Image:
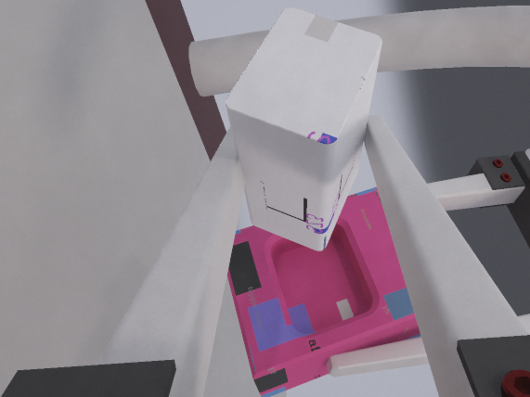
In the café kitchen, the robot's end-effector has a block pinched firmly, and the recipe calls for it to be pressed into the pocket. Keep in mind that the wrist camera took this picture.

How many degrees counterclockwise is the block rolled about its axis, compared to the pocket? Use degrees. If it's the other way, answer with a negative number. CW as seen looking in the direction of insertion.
-42
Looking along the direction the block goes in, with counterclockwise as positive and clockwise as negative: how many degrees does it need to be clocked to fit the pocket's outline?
42°
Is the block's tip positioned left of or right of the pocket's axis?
left
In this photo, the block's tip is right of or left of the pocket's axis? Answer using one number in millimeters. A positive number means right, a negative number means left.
-3.3
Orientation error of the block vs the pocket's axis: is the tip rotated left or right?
left
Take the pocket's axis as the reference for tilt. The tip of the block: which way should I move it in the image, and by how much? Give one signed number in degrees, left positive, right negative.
-2°
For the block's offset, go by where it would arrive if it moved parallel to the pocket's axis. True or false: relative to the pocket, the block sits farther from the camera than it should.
True
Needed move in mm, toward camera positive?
9.0 mm
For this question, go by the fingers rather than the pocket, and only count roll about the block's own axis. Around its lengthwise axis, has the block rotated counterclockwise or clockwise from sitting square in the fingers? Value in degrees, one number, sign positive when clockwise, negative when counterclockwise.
+25
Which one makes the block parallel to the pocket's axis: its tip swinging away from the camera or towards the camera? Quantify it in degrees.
towards, 6°
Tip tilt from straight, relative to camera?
6° away from the camera.
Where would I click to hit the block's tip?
[306, 193]
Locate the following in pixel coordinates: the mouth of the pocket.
[320, 272]
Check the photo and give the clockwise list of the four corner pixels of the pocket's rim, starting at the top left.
[266, 241], [340, 217], [377, 306], [296, 336]
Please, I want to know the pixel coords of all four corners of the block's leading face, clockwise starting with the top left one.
[291, 141], [360, 166], [323, 253], [247, 223]
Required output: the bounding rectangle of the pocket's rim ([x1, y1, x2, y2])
[266, 217, 377, 336]
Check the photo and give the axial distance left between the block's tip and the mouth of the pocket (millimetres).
36.8 mm
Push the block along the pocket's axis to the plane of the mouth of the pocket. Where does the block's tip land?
[309, 248]
